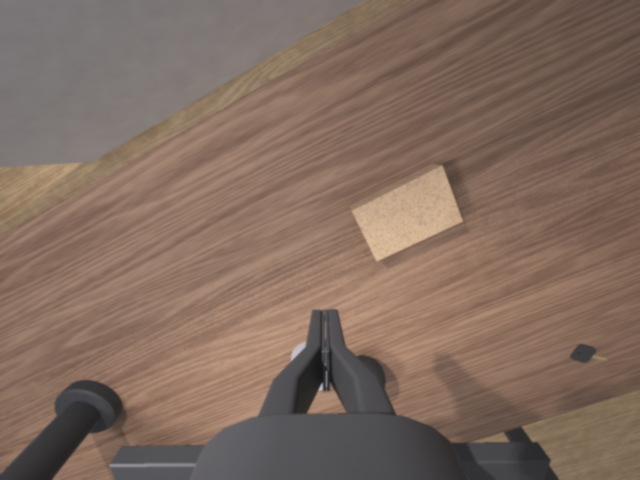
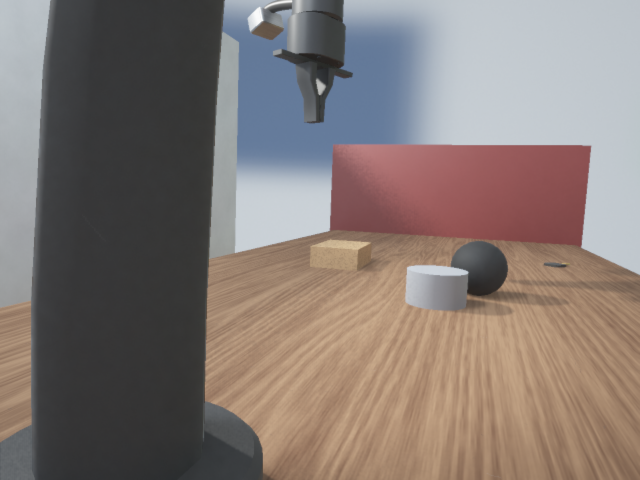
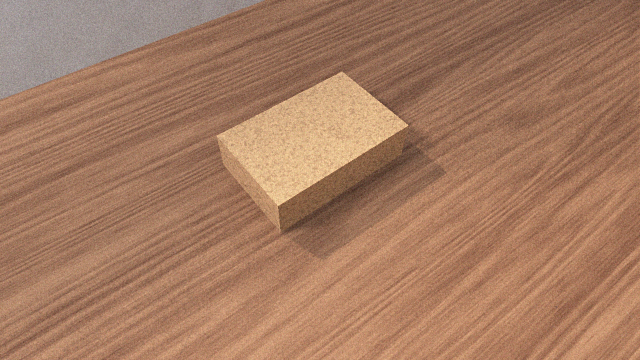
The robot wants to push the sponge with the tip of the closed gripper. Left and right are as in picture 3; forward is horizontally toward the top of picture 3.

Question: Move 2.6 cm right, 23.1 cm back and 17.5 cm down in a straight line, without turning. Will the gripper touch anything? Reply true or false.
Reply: true
